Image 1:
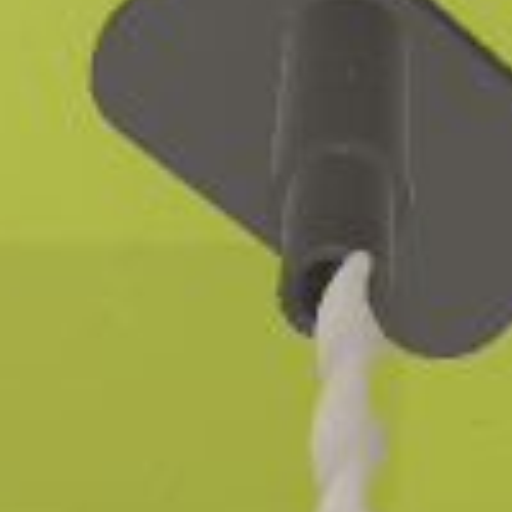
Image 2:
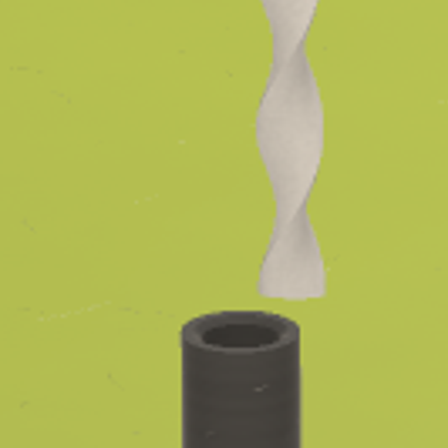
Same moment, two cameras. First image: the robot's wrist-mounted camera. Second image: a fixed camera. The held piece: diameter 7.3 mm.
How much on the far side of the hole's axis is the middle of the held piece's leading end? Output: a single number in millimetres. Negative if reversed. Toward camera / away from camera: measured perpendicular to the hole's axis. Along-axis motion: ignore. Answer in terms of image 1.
-5.3
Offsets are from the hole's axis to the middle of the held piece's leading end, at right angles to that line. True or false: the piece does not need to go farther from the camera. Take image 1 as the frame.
False
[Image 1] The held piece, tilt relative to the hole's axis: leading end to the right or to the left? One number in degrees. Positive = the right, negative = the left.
-1
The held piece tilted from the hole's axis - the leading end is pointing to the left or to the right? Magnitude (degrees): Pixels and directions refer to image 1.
left, 1 deg
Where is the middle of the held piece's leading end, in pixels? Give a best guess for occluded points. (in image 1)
(351, 277)
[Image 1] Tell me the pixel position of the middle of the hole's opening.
(335, 295)
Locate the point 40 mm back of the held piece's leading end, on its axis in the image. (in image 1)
(346, 505)
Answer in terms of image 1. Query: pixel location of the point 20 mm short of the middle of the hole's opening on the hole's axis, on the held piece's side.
(330, 398)
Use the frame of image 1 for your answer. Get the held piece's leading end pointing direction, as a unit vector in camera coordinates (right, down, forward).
[-0.05, -0.61, 0.79]
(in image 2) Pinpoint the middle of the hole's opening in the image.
(240, 331)
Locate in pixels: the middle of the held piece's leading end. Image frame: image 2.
(291, 293)
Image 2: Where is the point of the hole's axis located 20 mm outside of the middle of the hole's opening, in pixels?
(239, 158)
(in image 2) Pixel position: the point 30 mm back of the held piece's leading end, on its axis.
(288, 31)
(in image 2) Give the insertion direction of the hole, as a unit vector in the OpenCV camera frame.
[0.02, 0.93, 0.37]
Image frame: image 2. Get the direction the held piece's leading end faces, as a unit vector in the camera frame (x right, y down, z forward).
[0.03, 0.92, 0.38]
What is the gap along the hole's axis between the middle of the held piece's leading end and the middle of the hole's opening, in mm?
4.5 mm
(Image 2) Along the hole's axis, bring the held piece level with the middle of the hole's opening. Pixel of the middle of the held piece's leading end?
(292, 331)
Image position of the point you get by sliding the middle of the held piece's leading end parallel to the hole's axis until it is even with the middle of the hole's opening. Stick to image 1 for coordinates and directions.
(352, 255)
